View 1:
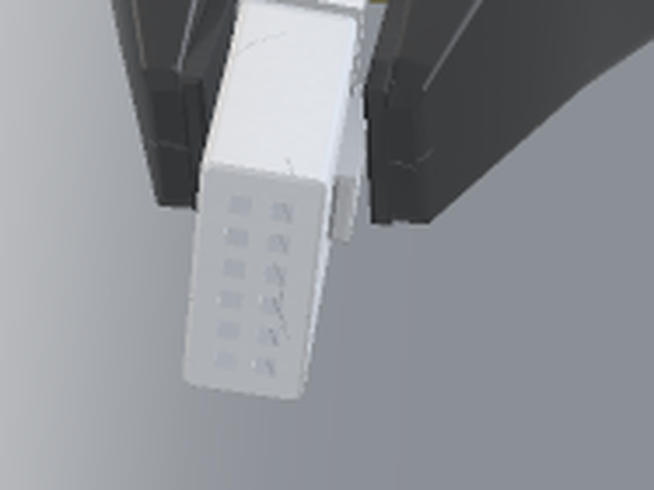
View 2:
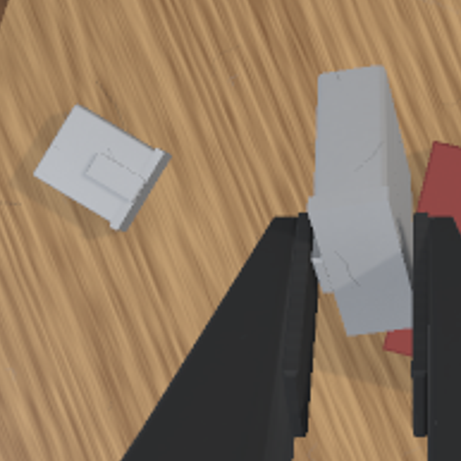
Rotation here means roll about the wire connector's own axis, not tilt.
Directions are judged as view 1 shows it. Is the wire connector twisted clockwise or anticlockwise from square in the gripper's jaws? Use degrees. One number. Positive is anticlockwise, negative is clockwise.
-9
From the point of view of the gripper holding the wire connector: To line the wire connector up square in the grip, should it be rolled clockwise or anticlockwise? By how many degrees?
clockwise, 9 degrees
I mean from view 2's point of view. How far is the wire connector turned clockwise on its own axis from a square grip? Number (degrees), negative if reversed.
-9
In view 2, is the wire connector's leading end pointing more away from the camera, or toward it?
away
